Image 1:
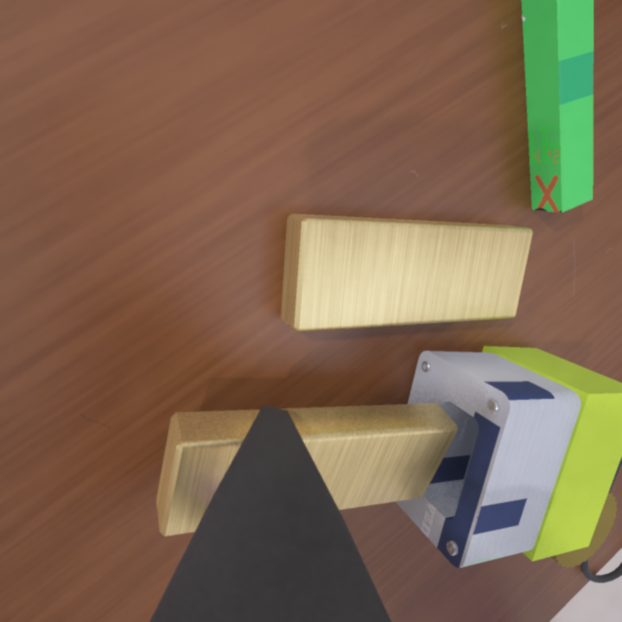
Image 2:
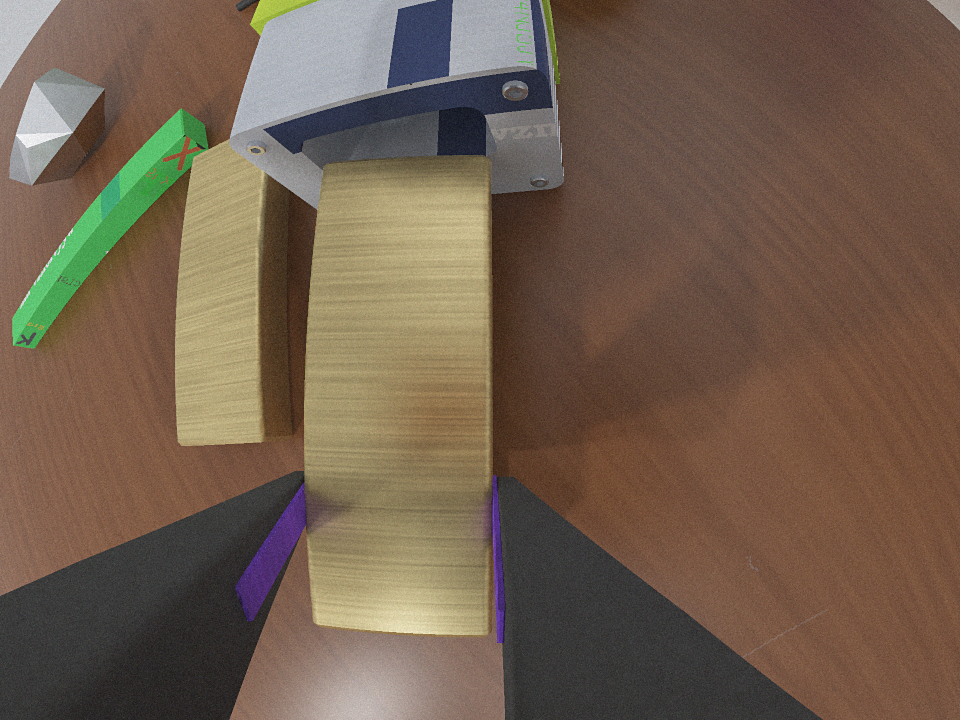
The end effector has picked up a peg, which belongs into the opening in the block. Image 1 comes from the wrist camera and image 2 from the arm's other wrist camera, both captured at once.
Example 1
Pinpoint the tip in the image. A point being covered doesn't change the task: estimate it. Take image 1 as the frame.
[430, 450]
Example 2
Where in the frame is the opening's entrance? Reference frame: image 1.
[447, 459]
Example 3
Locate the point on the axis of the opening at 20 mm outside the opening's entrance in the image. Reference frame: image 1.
[400, 464]
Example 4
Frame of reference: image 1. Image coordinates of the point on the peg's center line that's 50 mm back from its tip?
[302, 462]
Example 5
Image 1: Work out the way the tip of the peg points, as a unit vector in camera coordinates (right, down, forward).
[0.89, 0.06, 0.44]
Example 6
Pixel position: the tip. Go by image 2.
[408, 170]
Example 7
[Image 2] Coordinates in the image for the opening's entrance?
[396, 146]
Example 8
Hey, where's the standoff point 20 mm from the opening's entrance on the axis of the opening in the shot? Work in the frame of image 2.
[389, 238]
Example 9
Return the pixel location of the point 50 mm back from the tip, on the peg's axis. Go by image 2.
[400, 418]
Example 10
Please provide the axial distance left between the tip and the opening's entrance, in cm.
0.2 cm
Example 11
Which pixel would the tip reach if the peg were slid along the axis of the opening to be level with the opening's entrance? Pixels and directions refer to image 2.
[409, 161]
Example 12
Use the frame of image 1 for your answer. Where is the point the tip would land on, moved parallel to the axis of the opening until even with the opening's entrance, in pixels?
[435, 450]
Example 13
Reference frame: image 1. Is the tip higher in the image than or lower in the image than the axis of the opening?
higher
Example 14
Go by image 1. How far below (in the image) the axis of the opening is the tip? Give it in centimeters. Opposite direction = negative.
-0.4
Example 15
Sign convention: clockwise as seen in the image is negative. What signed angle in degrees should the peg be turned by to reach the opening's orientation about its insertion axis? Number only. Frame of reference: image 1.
13
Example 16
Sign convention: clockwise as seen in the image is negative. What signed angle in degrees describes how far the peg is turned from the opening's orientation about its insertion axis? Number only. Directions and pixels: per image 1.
-13
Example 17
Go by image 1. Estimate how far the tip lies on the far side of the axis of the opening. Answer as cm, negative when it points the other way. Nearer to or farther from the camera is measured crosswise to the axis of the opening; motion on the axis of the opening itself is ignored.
+0.5
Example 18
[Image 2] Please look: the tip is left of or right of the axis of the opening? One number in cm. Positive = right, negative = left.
+0.3
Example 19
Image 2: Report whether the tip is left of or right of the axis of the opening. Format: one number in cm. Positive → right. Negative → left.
+0.3
